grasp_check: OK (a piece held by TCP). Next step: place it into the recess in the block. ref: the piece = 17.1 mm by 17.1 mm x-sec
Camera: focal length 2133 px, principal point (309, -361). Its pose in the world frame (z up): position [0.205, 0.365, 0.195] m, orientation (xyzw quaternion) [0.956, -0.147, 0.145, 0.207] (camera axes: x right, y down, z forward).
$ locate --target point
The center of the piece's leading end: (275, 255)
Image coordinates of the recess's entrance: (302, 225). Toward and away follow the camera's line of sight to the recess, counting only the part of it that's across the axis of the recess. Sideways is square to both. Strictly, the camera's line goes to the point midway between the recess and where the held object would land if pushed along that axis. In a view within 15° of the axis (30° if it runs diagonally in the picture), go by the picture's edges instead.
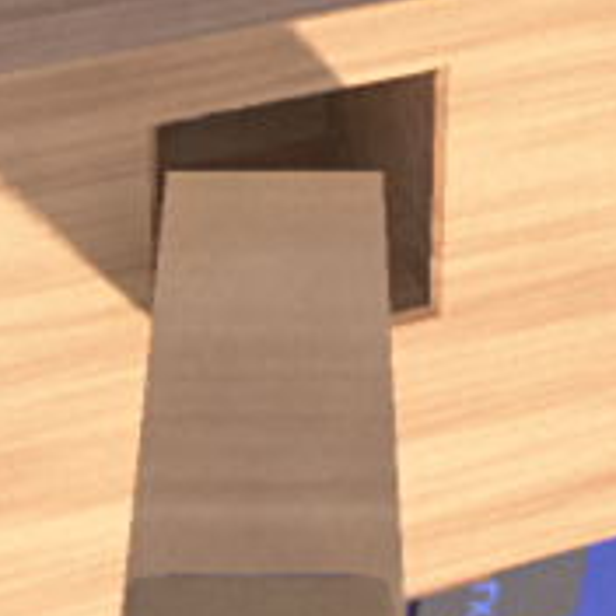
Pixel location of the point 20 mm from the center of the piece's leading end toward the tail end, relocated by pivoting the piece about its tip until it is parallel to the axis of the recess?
(364, 421)

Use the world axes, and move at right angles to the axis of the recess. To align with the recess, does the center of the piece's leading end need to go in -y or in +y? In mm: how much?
0.8 mm -y

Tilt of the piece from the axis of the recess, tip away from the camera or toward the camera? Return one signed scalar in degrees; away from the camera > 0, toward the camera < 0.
9

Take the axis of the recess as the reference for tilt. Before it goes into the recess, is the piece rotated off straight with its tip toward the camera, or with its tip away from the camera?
It's rotated with its tip away from the camera.

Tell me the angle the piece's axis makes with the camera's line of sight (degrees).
37

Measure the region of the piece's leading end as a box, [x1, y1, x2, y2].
[174, 172, 374, 335]

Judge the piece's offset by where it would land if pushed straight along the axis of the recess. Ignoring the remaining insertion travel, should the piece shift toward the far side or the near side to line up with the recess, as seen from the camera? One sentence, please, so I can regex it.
It should shift toward the far side.

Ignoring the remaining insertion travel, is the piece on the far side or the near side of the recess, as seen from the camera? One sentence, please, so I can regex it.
It is on the near side.

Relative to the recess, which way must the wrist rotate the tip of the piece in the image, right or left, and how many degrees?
Left, 18 degrees

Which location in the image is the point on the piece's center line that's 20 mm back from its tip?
(271, 430)

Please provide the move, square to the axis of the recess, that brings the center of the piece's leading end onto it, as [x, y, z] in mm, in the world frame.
[3.2, -0.8, 0.0]

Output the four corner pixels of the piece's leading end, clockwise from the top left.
(174, 172), (374, 172), (372, 335), (179, 335)

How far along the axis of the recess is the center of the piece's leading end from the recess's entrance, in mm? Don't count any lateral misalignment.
2.9 mm

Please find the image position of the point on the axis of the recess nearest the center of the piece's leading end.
(314, 246)

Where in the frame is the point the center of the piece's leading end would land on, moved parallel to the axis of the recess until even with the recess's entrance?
(263, 233)

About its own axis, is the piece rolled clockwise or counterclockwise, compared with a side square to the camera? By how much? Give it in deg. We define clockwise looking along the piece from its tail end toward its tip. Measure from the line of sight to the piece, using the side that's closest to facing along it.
1° counterclockwise

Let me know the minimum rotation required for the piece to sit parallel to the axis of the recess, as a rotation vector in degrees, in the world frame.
[5, 19, 0]

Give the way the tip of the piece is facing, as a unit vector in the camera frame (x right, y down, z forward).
[0.00, -0.36, 0.93]
